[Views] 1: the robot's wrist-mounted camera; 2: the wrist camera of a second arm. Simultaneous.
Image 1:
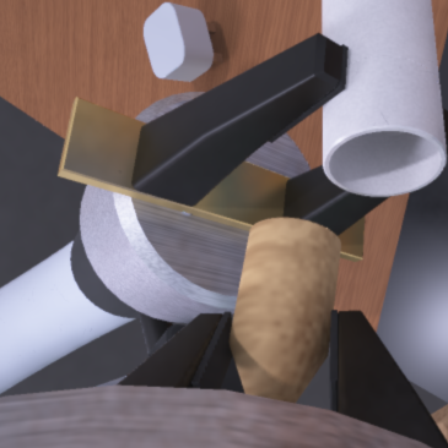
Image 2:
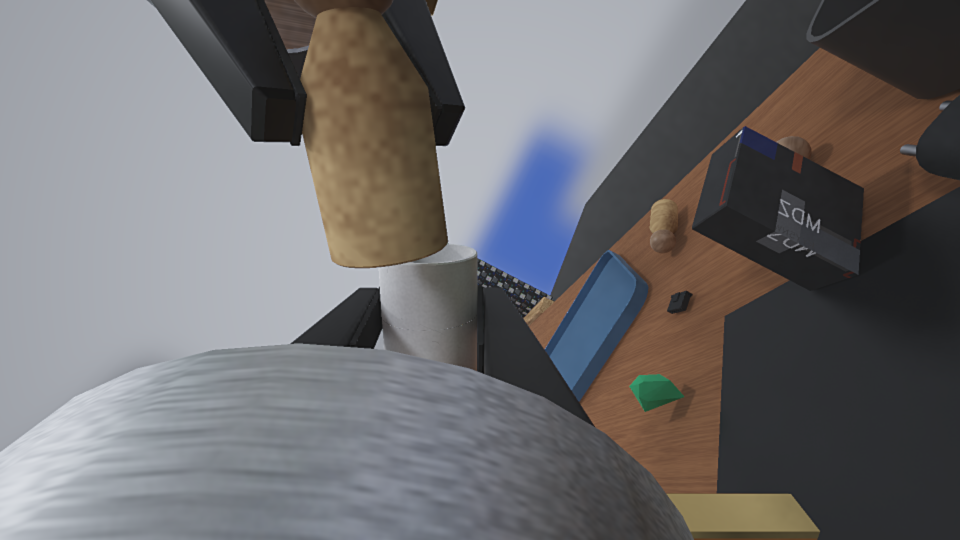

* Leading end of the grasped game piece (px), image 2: (391, 250)
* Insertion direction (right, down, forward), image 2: [0.00, 0.97, 0.26]
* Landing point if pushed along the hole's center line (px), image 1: (296, 214)
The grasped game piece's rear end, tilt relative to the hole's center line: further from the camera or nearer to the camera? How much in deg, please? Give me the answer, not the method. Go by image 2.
Nearer, 3°
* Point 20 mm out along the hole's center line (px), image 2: (425, 181)
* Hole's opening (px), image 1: (384, 166)
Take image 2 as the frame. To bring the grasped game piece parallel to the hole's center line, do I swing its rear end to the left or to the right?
Right
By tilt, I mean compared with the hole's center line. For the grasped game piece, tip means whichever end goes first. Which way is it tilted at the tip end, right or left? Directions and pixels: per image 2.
right
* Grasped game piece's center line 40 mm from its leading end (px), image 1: (273, 388)
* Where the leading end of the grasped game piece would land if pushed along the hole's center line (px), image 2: (393, 283)
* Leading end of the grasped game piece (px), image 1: (296, 238)
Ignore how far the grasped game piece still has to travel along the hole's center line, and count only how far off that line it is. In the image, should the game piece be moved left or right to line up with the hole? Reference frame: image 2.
Right
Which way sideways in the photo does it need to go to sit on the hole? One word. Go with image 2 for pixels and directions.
right
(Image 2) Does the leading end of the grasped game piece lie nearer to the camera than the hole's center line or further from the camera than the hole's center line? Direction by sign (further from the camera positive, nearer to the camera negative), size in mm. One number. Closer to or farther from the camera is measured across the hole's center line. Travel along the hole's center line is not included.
-30.6
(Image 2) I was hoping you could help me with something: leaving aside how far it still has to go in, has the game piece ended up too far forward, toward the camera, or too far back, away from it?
forward
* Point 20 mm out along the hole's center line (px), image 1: (389, 244)
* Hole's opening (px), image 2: (428, 252)
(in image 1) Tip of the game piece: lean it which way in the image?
Left
